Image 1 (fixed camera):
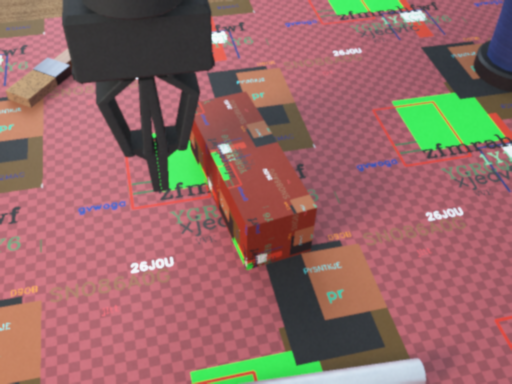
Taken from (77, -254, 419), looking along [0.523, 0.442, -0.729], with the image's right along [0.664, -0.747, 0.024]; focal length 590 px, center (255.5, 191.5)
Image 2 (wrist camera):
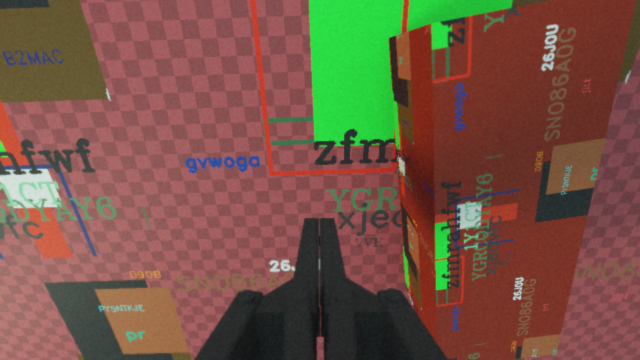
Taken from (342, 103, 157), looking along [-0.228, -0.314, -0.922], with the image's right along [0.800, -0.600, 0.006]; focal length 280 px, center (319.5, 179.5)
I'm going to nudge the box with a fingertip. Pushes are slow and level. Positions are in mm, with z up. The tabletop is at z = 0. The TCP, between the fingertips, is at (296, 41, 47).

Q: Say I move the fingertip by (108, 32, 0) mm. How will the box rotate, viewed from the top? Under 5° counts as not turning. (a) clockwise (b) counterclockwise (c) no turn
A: a

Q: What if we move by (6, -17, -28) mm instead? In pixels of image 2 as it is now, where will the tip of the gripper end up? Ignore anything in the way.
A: (345, 226)

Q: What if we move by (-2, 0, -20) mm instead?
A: (317, 219)

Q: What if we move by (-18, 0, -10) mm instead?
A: (291, 245)

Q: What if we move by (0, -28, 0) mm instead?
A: (352, 276)
